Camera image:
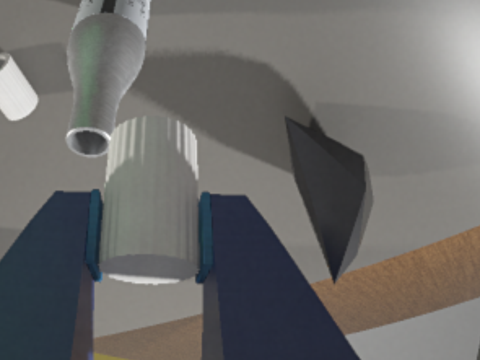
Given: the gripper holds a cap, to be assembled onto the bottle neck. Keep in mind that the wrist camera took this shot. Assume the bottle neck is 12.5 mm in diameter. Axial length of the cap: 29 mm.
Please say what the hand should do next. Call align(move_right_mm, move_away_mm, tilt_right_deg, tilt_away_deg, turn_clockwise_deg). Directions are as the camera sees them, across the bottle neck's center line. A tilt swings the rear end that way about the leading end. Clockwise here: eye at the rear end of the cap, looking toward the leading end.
align(-15.3, 17.0, -1, -5, 0)
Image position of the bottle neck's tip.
(88, 143)
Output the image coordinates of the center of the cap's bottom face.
(153, 143)
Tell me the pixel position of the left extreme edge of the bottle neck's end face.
(65, 140)
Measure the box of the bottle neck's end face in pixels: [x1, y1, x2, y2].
[65, 127, 112, 157]
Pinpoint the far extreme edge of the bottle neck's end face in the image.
(88, 157)
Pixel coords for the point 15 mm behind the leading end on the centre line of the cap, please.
(150, 204)
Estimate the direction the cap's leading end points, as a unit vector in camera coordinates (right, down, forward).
[0.02, -0.91, 0.42]
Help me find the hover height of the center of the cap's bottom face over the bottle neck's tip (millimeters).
12
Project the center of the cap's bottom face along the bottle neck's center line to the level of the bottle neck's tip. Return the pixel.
(155, 105)
